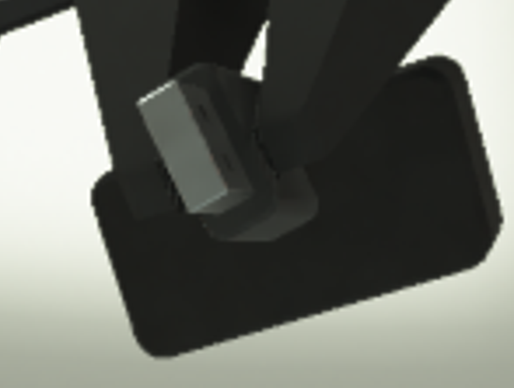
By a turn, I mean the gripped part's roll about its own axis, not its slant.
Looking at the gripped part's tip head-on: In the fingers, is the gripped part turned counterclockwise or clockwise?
Counterclockwise
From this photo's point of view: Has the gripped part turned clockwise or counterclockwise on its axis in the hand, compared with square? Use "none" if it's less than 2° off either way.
Counterclockwise
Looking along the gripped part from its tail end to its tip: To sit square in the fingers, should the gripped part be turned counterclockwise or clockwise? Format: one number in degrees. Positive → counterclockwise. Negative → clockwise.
10.5
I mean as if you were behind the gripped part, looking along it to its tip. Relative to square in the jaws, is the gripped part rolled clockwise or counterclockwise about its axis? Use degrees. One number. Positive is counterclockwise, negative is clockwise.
-10.5
